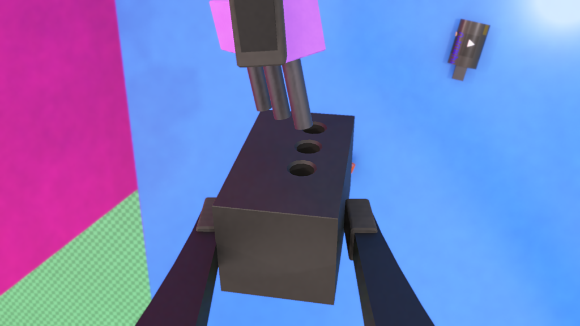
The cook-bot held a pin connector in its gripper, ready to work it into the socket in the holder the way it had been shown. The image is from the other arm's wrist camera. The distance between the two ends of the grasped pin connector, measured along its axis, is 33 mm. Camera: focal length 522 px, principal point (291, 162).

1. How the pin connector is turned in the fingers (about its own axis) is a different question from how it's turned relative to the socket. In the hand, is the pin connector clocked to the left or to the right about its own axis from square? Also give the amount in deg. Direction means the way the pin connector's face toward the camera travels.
Right, 32 degrees
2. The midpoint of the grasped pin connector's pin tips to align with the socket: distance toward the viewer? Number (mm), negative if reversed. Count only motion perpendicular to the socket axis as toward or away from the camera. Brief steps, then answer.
Leading end at (282, 116), socket at (308, 146)
Gap along the axis ≈ 11.5 mm
Pushed straight in, it lands at (283, 152)
Its miss has a component of 5.8 px toward the viewer
Scale that way ≈ 1.73 px/mm
Offset = 5.8 / 1.73 = 3.4 mm
Answer: -3.4
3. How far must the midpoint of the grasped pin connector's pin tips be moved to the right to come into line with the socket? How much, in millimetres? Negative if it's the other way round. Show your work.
Leading end at (282, 116), socket at (308, 146)
Gap along the axis ≈ 11.5 mm
Pushed straight in, it lands at (283, 152)
Its miss has a component of 24.8 px to the left
Scale that way ≈ 3.42 px/mm
Offset = 24.8 / 3.42 = 7.3 mm
Answer: 7.3
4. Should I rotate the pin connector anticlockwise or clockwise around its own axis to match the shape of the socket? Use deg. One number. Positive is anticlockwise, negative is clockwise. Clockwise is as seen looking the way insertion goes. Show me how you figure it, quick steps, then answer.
Across its leading end, its midline runs from (275, 119) to (289, 114)
Matched to the socket, that would run from (275, 117) to (290, 115)
So it's rolled about 39° anticlockwise
Answer: -39
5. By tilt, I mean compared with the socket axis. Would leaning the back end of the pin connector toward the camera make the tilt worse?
No
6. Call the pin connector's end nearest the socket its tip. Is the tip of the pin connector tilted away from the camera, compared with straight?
No
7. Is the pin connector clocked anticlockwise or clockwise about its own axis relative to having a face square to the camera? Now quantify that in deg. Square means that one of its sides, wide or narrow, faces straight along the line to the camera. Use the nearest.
Anticlockwise, 24 degrees
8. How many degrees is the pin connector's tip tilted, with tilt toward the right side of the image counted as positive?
11°
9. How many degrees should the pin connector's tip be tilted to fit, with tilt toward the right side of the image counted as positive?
-11°
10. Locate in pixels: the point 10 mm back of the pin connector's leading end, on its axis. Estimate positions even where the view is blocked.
(275, 82)
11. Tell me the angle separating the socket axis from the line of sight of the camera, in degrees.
60 degrees
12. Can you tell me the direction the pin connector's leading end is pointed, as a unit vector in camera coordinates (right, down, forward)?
[0.19, 0.90, 0.40]
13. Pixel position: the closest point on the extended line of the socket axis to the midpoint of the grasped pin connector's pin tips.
(308, 111)
